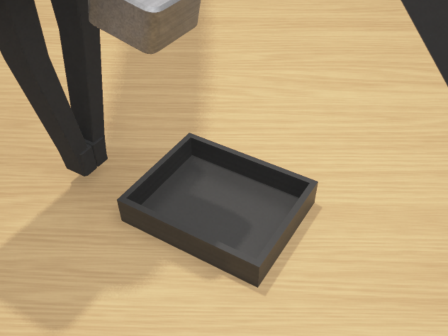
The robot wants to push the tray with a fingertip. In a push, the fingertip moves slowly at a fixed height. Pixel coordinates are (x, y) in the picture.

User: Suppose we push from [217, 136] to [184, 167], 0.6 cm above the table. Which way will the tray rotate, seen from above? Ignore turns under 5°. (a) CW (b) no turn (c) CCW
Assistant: c
